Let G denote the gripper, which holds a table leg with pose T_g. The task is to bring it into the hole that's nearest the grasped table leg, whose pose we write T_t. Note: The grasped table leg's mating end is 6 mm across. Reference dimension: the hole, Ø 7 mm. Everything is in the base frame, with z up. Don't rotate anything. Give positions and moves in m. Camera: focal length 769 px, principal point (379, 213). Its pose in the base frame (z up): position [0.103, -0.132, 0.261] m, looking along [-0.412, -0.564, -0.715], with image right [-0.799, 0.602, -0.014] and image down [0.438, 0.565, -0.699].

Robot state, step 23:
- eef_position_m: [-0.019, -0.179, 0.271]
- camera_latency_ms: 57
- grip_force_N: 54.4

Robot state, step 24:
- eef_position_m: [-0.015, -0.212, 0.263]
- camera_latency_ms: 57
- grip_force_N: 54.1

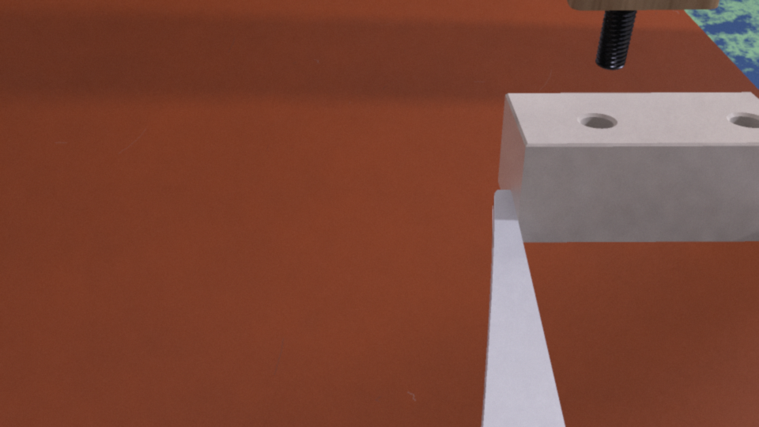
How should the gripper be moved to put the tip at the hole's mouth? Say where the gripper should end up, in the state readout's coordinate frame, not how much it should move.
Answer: [-0.014, -0.211, 0.249]
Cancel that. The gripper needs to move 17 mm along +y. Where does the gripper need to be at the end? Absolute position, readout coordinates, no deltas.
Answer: [-0.015, -0.195, 0.263]
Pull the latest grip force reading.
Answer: 54.1 N
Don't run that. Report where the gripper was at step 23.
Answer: [-0.019, -0.179, 0.271]
